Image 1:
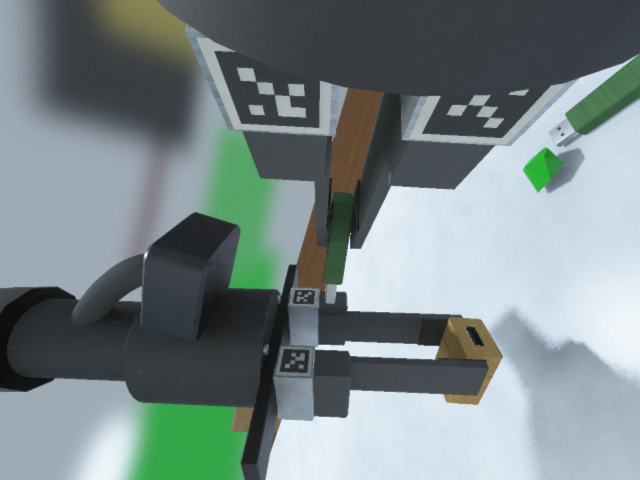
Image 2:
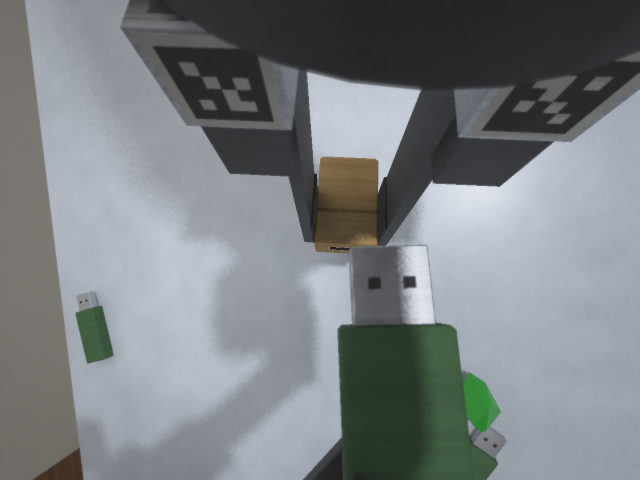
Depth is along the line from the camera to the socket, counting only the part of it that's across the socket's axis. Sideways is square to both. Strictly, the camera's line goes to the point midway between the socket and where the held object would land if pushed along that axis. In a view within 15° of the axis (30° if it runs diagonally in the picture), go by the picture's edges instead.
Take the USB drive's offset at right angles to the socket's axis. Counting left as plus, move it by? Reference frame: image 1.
-70.2 mm

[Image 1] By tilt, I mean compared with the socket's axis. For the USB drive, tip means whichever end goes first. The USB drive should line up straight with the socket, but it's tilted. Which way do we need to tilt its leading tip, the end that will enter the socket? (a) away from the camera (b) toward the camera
a

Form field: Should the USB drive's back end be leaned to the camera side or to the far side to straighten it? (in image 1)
The back end should be leaned 5.9° to the camera side.
